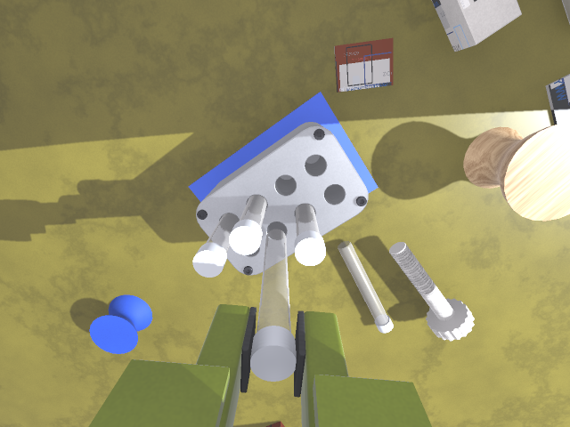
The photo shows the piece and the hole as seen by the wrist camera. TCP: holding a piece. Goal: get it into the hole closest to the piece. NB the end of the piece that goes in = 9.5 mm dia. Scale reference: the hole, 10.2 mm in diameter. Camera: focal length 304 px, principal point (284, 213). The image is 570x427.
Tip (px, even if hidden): (276, 237)
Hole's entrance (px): (276, 231)
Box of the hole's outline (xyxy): [266, 221, 286, 240]
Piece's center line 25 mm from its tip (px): (275, 262)
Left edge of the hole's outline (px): (266, 230)
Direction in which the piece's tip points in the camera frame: [-0.02, -0.33, 0.94]
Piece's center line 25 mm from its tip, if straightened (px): (273, 262)
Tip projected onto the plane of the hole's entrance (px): (276, 230)

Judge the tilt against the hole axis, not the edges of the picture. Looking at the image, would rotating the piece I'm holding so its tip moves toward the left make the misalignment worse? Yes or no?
Yes

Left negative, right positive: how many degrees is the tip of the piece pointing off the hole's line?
-2°
